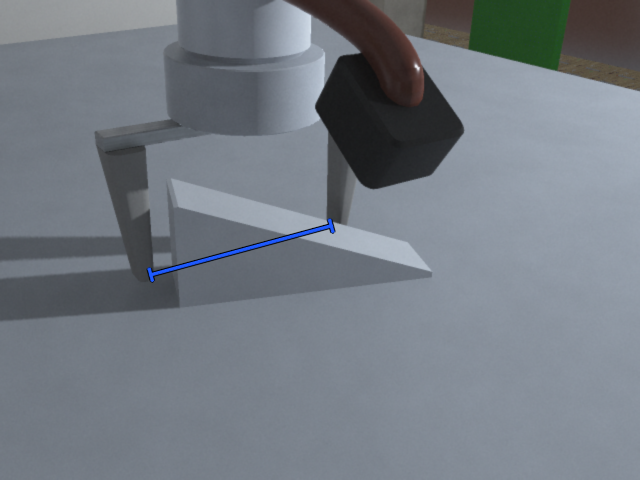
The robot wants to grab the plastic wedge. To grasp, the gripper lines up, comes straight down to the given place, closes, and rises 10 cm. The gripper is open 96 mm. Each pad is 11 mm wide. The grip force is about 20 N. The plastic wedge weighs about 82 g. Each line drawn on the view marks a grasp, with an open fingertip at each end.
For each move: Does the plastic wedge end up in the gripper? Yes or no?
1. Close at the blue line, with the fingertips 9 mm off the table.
No
